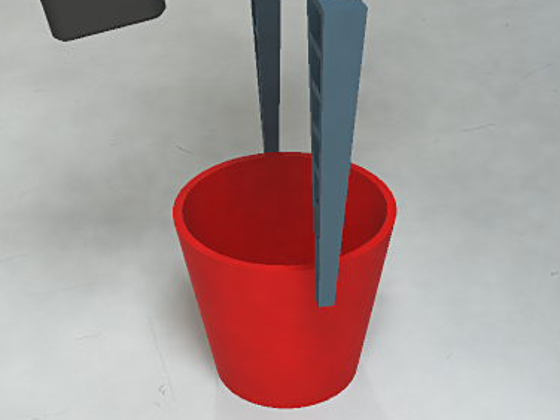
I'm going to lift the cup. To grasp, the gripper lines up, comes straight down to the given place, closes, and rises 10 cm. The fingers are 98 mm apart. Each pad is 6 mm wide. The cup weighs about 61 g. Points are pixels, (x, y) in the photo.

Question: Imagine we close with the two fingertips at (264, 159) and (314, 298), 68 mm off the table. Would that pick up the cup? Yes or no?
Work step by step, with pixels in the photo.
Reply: Way in: clear.
The fingers overlap it by 8 mm from their tips.
Width at the pads: 83 mm
Once gripped, the pads press on it head-on.
Weight: about 61 g
Center of mass: (286, 293), 3 mm horizontally from the middle of where it's gripped
The pads can hold that.
Answer: Yes
